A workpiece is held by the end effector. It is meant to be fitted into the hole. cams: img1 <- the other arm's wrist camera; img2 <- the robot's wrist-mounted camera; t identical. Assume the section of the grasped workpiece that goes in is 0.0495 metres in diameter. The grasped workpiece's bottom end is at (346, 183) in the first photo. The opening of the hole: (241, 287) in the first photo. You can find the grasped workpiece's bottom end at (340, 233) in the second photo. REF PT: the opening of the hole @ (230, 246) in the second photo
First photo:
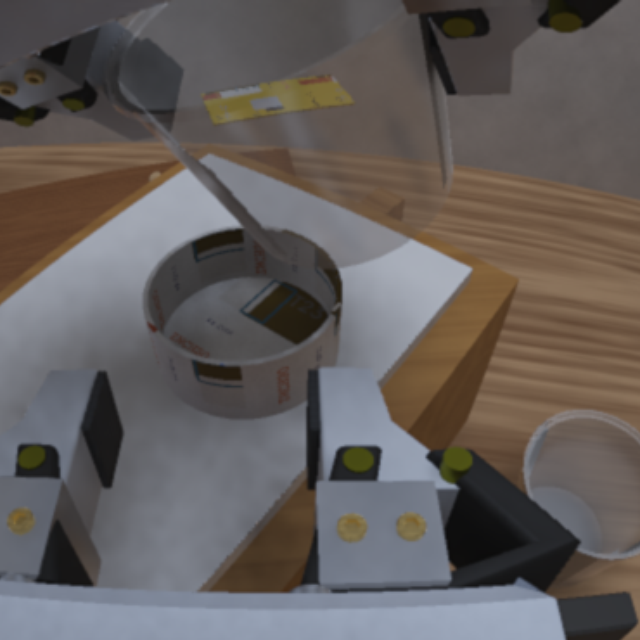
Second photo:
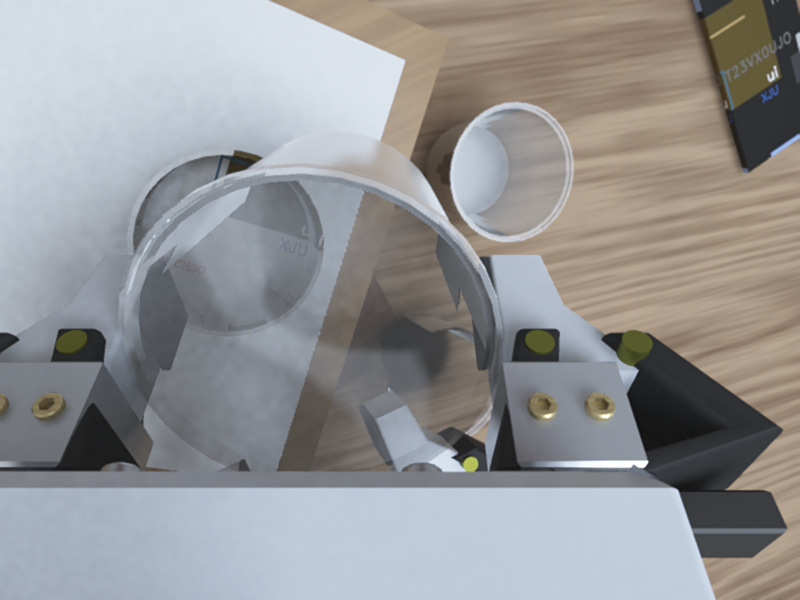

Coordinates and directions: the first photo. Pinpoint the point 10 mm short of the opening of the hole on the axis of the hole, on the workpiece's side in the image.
(238, 259)
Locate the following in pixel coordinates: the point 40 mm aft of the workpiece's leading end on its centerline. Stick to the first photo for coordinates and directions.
(280, 46)
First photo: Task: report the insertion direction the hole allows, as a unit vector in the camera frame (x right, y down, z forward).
[0.02, 0.56, 0.83]
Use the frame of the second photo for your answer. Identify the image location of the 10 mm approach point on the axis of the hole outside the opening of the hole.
(231, 252)
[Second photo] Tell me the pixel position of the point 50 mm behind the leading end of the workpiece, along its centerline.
(314, 348)
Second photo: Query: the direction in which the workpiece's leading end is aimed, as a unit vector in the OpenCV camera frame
[0.00, -0.49, 0.87]
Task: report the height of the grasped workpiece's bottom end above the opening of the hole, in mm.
34.7 mm
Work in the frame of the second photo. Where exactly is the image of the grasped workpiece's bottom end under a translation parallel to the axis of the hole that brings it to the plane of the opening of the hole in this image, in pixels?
(317, 218)
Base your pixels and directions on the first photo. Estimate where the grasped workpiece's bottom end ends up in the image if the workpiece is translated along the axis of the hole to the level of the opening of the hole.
(340, 289)
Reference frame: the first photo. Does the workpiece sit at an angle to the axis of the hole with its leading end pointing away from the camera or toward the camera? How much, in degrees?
away, 9 deg
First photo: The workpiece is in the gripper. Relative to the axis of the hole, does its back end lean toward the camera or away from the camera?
toward
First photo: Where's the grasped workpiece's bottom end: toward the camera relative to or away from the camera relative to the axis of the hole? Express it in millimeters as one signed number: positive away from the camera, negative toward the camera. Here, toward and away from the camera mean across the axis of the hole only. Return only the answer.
-1.7
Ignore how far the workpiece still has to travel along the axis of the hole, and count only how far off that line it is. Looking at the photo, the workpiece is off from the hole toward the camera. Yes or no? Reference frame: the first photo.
Yes
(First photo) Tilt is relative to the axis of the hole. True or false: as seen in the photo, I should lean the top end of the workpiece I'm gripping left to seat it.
False
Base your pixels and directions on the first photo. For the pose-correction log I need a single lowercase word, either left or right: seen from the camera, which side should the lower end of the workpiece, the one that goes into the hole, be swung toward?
left
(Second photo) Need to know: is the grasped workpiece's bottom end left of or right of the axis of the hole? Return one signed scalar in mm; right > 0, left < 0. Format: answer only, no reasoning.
25.9
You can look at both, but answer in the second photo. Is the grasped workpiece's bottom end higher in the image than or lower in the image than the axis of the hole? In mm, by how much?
higher, 7.3 mm
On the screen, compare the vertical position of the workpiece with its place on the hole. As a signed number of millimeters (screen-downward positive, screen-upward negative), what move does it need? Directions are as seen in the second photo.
+7.3 mm
